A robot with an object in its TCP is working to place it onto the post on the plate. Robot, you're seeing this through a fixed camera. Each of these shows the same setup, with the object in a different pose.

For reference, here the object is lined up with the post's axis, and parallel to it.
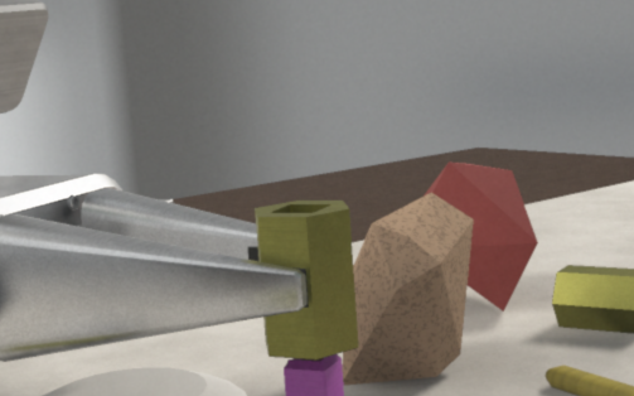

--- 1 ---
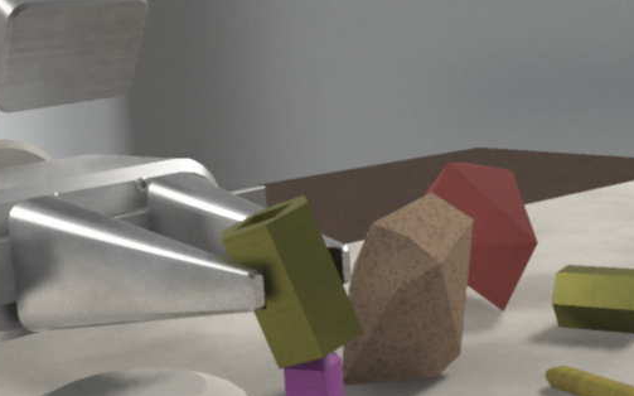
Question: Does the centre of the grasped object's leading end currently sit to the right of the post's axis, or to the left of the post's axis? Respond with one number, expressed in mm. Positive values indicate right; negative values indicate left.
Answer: +2.2
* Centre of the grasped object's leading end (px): (319, 344)
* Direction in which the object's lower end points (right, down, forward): [0.39, 0.91, 0.15]
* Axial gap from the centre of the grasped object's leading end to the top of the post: 4.2 mm

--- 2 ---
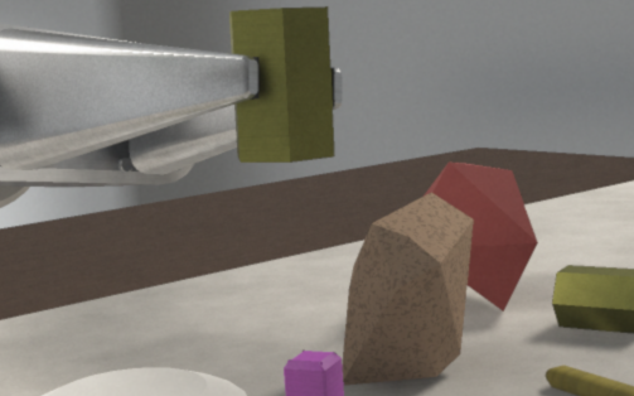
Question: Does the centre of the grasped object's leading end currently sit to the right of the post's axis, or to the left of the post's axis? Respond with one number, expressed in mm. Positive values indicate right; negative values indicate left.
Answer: -3.2
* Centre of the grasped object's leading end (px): (285, 157)
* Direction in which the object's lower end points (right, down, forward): [0.05, 0.99, 0.14]
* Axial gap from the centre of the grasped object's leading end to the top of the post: 56.5 mm

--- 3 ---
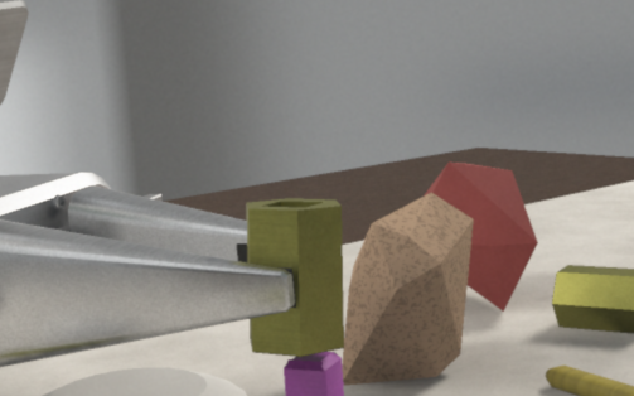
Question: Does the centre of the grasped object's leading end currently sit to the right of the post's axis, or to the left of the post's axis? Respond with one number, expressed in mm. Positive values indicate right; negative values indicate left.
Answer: -4.1
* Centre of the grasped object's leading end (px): (296, 344)
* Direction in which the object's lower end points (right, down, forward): [0.02, 0.99, 0.11]
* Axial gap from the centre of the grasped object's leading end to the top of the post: 4.9 mm

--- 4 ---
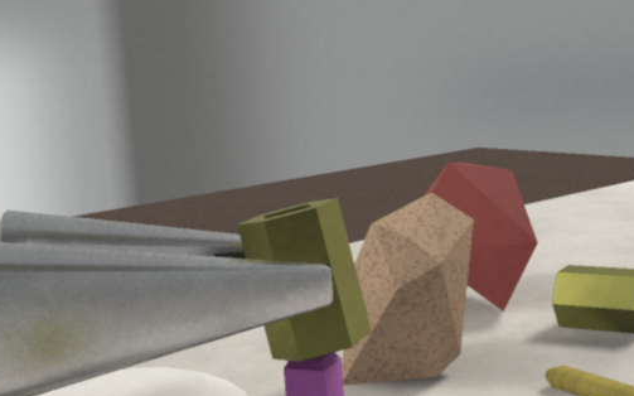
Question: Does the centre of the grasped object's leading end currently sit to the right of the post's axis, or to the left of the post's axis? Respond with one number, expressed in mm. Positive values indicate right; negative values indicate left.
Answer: +3.1
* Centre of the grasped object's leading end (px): (322, 346)
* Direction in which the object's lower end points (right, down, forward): [0.25, 0.97, 0.07]
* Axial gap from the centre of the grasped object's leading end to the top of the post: 3.0 mm

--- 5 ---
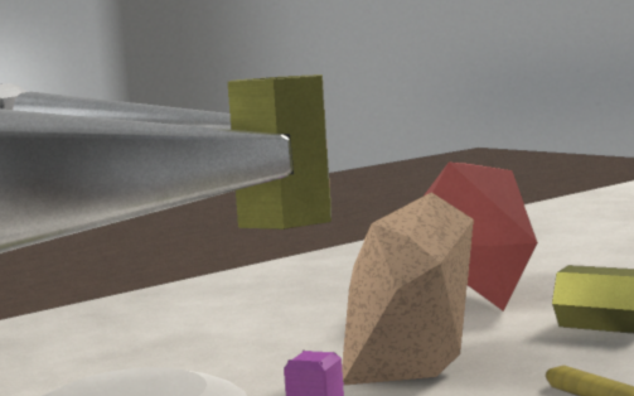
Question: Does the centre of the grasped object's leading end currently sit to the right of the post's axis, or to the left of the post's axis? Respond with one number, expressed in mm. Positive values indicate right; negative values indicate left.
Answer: -4.4
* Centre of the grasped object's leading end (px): (286, 221)
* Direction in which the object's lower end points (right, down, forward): [0.06, 0.99, 0.13]
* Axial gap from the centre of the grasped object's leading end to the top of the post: 38.8 mm

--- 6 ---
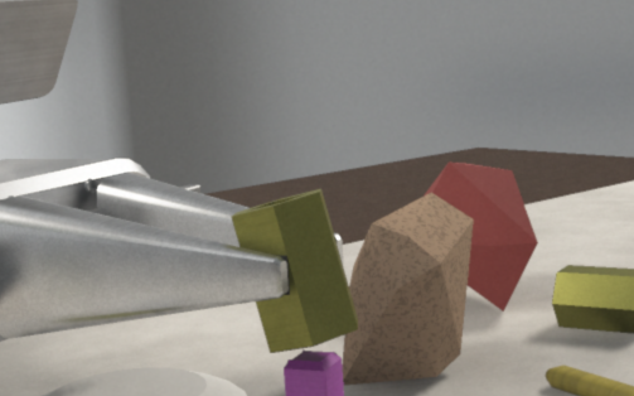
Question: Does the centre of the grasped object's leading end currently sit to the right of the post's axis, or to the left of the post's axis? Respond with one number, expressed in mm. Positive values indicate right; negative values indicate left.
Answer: +1.3
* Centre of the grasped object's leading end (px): (315, 336)
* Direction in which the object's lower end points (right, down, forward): [0.27, 0.96, 0.05]
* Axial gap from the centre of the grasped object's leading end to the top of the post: 5.9 mm

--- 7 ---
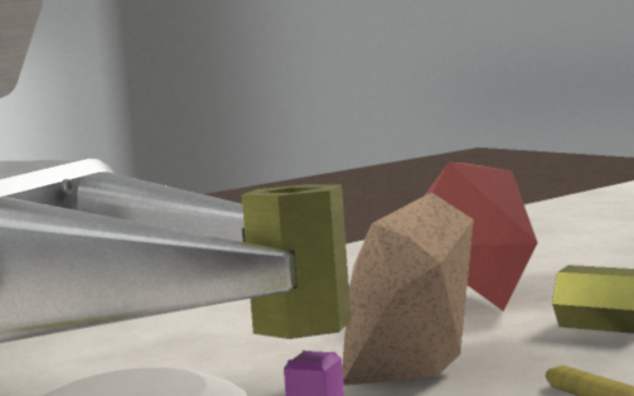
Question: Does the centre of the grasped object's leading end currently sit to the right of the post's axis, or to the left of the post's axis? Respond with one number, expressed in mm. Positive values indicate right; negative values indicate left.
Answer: -2.0
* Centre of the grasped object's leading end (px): (302, 327)
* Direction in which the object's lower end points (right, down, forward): [0.07, 0.99, 0.09]
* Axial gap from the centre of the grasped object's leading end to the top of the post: 7.8 mm
